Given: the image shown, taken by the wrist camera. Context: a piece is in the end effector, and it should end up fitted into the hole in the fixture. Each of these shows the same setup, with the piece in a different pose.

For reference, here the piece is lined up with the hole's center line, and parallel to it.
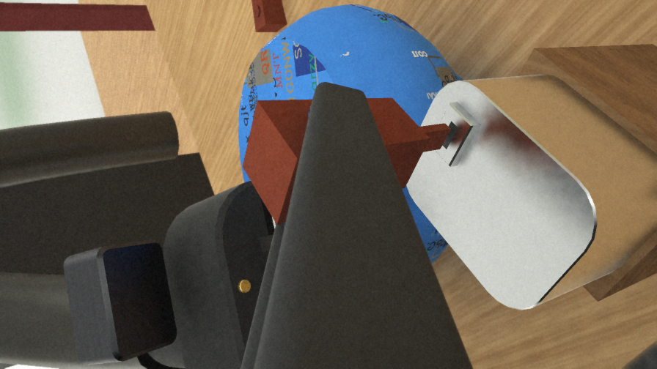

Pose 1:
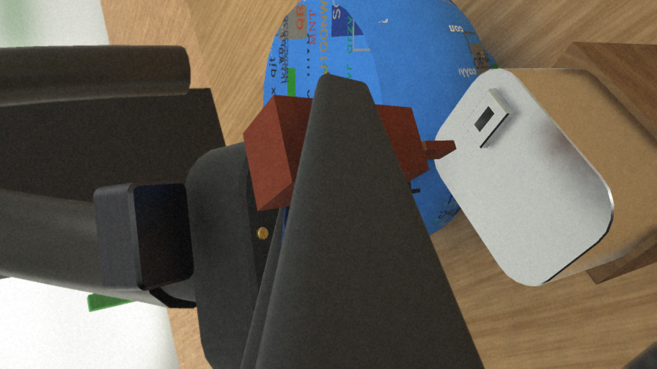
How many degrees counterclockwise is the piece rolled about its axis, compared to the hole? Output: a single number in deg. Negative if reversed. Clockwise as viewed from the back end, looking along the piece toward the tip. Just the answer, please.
-19
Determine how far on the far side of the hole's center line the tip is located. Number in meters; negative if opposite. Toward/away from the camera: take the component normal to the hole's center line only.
-0.0023
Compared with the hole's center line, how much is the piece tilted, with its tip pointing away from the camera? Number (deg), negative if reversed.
-1
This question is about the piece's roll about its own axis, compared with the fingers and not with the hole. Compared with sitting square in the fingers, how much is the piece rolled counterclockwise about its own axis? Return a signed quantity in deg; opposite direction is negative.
-27
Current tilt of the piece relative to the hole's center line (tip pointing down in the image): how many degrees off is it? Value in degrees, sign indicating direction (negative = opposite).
4
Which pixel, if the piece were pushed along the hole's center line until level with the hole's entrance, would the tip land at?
(493, 144)
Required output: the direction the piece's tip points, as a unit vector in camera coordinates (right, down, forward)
[0.86, -0.06, 0.51]
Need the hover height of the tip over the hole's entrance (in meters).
0.0158 m

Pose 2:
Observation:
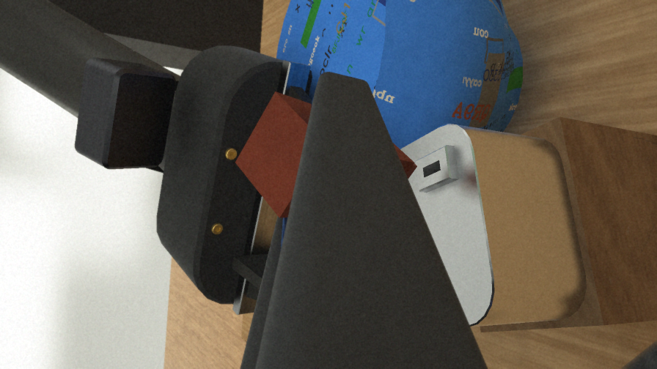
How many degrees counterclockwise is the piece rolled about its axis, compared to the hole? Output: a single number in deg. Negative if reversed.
37
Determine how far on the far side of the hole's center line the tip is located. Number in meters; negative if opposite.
0.0011
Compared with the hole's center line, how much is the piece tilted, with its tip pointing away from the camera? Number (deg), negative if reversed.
22
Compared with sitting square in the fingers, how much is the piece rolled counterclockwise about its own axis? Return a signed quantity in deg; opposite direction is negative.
3
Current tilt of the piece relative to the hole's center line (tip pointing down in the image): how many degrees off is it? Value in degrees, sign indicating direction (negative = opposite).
2
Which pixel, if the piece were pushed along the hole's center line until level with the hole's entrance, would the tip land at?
(428, 175)
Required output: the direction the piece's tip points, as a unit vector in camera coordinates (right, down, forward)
[0.64, 0.06, 0.77]
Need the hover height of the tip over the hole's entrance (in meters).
0.0064 m

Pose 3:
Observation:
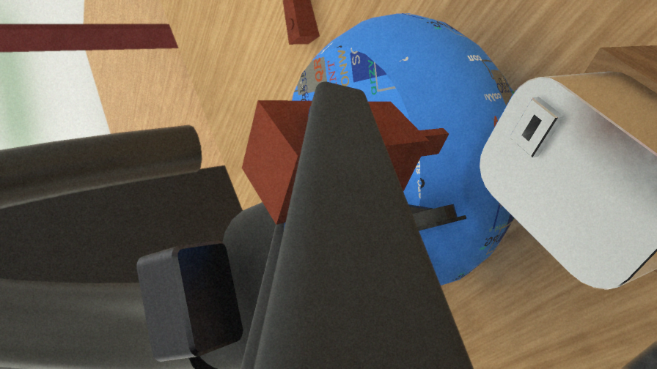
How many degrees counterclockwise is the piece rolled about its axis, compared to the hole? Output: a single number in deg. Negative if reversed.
0
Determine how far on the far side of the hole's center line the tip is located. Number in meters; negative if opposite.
0.0055
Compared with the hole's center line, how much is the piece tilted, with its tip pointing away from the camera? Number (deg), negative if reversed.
1
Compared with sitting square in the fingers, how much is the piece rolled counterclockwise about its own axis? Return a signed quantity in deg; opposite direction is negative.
2
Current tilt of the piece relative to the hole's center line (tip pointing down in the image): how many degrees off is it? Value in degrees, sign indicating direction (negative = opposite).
1
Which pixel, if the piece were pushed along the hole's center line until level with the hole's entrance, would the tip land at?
(513, 129)
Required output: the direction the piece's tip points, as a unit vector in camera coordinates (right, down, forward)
[0.83, -0.13, 0.54]
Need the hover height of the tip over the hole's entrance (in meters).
0.0263 m
